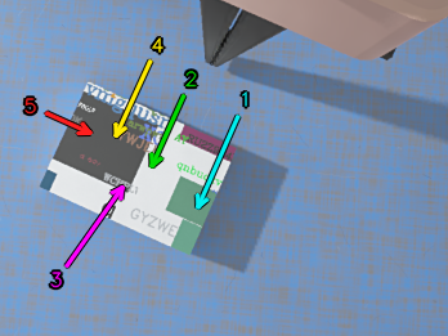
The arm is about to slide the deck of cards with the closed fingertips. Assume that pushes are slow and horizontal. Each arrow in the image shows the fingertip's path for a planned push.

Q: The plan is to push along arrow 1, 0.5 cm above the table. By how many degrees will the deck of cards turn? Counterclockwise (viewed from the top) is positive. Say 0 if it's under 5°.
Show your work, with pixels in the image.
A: The push goes from (237, 116) to (198, 206).
In the image, it goes mostly down.
The center of mass is at (138, 168).
The push's line passes right of the center of mass.
Pushing down, right of the center of mass, turns it clockwise.
Answer: -35
